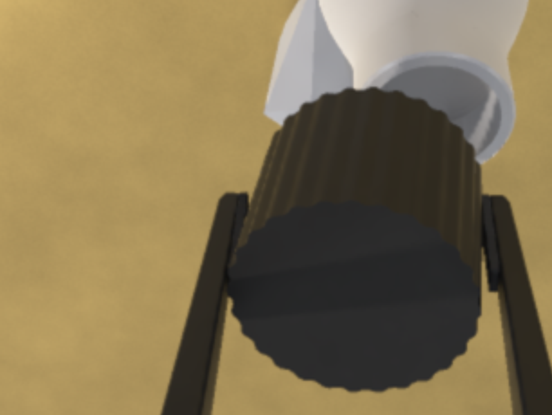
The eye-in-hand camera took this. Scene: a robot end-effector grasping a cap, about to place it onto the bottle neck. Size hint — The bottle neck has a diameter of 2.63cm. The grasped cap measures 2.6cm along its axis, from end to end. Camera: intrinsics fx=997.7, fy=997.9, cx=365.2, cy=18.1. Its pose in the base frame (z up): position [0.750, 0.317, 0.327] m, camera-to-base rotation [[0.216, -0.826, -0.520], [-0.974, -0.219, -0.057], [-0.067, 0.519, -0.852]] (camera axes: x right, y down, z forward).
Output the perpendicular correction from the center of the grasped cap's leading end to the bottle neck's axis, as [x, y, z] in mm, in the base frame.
[2.5, -9.6, -0.6]

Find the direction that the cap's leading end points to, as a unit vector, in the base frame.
[-0.04, -0.05, -1.00]

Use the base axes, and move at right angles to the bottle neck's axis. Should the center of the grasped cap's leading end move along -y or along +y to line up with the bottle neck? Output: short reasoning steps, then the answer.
Move right ≈ 9.9 mm, along [0.27, -0.96, -0.06]
Move farther from the camera ≈ 0.1 mm, along [-0.96, -0.26, -0.05]
y: 9.9 × -0.96 + 0.1 × -0.26 = -9.5 mm
Final answer: -y

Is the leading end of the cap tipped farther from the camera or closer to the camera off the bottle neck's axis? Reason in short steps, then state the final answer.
Leading end at (372, 179)
20 mm back along its center line: (357, 271)
If it were straight, that would be at (372, 283)
The difference has a component of 10.7 px closer to the camera
At about 5.15 px/mm, that's 10.7 / 5.15 = 2.1 mm
Its rear end leans asin(2.1 / 20) = 6° that way, so its leading end points farther from the camera
Final answer: farther

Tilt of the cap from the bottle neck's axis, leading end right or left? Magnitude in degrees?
5 degrees right

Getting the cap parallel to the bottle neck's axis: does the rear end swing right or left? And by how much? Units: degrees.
5 degrees right
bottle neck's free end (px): (434, 119)
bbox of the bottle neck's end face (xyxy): [356, 56, 512, 176]
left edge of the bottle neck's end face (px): (356, 121)
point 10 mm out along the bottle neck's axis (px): (437, 161)
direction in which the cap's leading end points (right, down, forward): [0.11, -0.47, 0.88]
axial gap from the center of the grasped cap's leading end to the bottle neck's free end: 13.6 mm
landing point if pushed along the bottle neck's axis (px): (372, 120)
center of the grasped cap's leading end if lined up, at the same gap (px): (438, 177)
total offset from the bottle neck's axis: 9.9 mm
